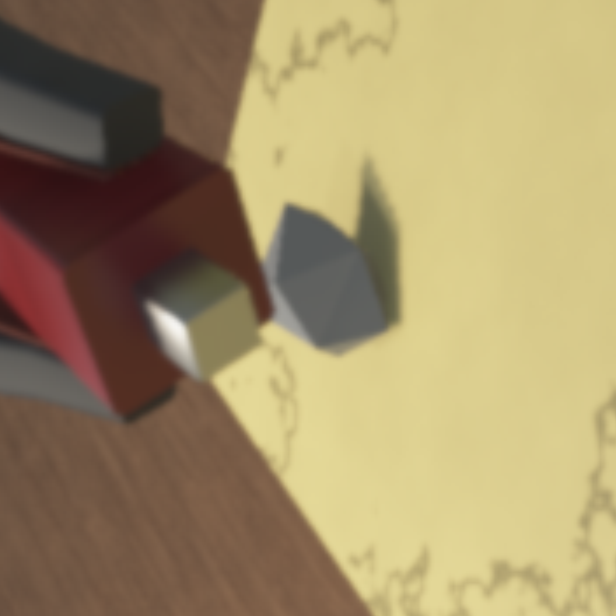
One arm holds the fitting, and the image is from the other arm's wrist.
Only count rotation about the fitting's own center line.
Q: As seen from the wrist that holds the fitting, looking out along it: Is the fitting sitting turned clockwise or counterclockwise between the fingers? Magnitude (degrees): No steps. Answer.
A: clockwise, 16°
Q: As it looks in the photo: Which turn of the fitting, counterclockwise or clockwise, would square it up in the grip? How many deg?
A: clockwise, 16°
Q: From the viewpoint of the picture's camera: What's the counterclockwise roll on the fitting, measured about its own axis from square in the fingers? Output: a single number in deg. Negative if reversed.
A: 16
